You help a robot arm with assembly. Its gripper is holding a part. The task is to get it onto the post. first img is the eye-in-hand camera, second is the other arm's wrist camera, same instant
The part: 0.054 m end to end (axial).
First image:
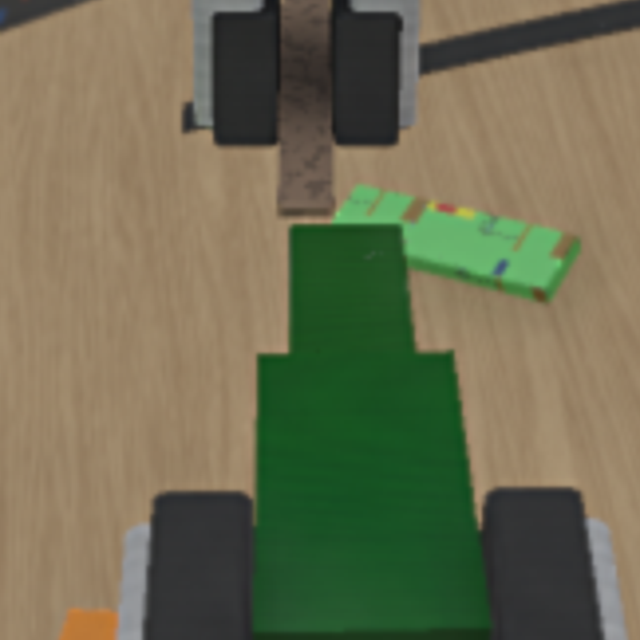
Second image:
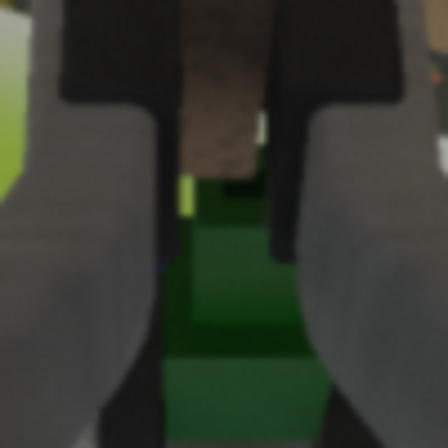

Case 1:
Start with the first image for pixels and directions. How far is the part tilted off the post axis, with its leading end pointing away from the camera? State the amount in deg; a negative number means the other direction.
2.4
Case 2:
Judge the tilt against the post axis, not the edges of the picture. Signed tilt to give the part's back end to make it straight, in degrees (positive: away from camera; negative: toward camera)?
+2.4°
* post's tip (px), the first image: (306, 212)
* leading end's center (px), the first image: (345, 253)
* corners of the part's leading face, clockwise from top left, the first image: (287, 223), (402, 221), (400, 283), (289, 285)
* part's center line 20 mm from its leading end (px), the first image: (353, 386)
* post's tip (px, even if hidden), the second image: (216, 165)
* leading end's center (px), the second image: (260, 184)
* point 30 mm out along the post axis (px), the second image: (207, 282)
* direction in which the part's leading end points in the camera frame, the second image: [-0.01, -0.47, -0.88]
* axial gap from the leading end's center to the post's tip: 5.9 mm
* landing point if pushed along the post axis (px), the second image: (264, 157)
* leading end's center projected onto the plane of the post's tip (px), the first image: (343, 218)
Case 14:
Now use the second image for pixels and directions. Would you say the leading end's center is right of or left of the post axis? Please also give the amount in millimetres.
3.6 mm right
